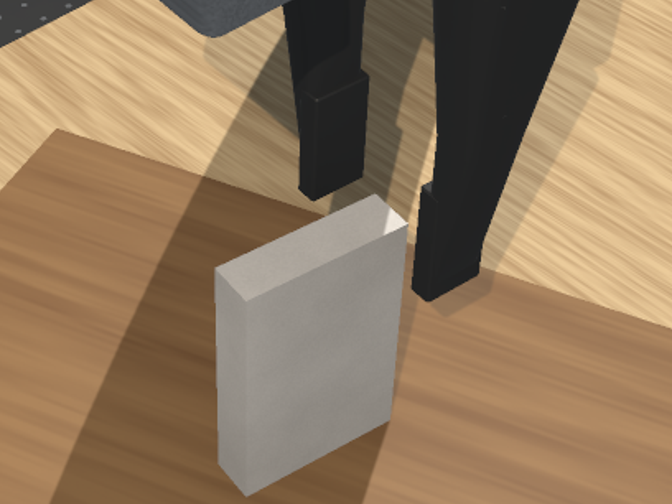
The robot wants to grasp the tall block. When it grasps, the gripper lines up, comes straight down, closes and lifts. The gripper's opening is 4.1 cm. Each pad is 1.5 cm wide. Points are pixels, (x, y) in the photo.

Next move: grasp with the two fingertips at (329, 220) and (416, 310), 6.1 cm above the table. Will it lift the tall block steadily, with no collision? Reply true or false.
true
